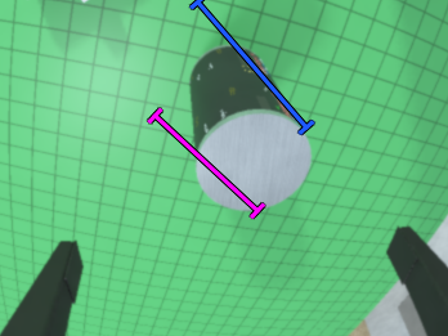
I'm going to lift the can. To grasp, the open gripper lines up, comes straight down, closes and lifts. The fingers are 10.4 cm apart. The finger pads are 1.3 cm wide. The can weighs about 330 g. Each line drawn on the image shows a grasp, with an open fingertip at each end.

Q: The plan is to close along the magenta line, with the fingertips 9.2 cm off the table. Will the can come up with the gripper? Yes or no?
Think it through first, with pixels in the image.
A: Open fingertips: [155, 115] and [257, 210]
Way in: clear.
The fingers overlap it by 3.0 cm from their tips.
They meet a corner or a slope.
That's too steep for friction to hold.
Answer: No
